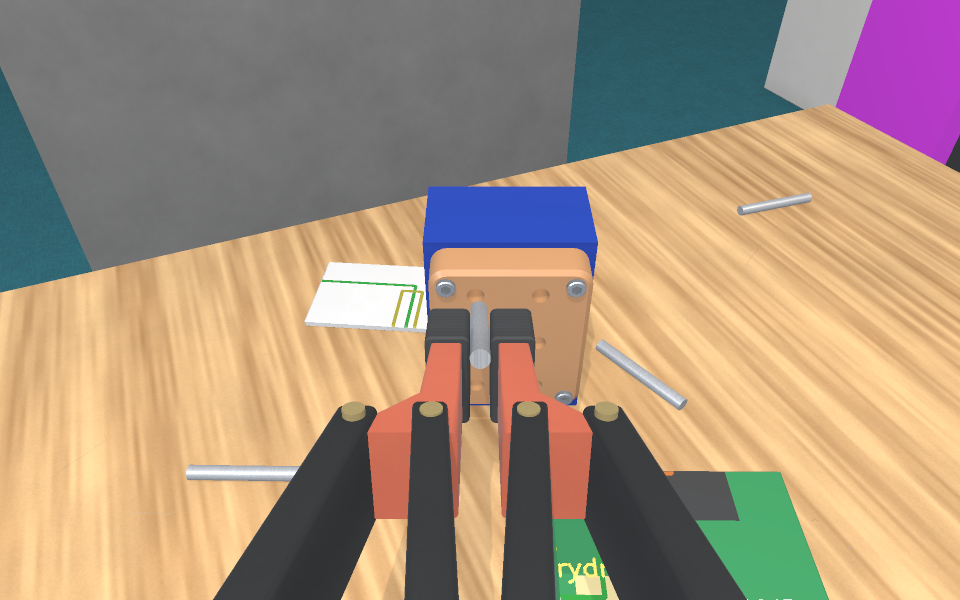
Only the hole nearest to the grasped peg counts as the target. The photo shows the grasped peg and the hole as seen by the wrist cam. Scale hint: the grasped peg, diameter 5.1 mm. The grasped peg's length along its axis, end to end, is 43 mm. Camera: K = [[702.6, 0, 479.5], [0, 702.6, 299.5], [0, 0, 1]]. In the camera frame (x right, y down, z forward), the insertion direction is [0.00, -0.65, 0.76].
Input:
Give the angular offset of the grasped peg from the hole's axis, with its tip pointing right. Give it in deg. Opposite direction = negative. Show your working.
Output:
Tip at (478, 309)
30 mm back along its center line: (479, 341)
If it were straight, that would be at (478, 382)
The difference has a component of 0.8 px right
At about 3.79 px/mm, that's 0.8 / 3.79 = 0.2 mm
Its back end leans asin(0.2 / 30) = 0° that way
Final answer: 0
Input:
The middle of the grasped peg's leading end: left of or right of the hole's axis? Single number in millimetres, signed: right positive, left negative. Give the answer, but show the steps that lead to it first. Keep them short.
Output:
Tip at (478, 309), hole at (475, 295)
Gap along the axis ≈ 7.9 mm
Pushed straight in, it lands at (478, 292)
Its miss has a component of 3.2 px right
Scale that way ≈ 3.23 px/mm
Offset = 3.2 / 3.23 = 1.0 mm
Final answer: +1.0
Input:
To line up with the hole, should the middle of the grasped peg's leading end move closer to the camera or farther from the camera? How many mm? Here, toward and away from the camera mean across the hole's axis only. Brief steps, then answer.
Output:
Tip at (478, 309), hole at (475, 295)
Gap along the axis ≈ 7.9 mm
Pushed straight in, it lands at (478, 292)
Its miss has a component of 3.3 px closer to the camera
Scale that way ≈ 2.48 px/mm
Offset = 3.3 / 2.48 = 1.3 mm
Final answer: Farther, 1.3 mm
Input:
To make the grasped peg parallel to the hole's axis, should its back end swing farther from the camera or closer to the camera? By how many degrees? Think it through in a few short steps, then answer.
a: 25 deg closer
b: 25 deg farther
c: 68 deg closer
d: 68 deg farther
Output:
If it were straight, the grasped peg would be seen about 41° from end-on
It's seen about 16° from end-on
Its back end leans 41 - 16 = 25° closer to the camera, so its tip points farther from the camera
Final answer: b
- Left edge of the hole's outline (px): (466, 295)
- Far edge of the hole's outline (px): (475, 302)
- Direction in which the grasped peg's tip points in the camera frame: [-0.01, -0.27, 0.96]
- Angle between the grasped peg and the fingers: 10 deg
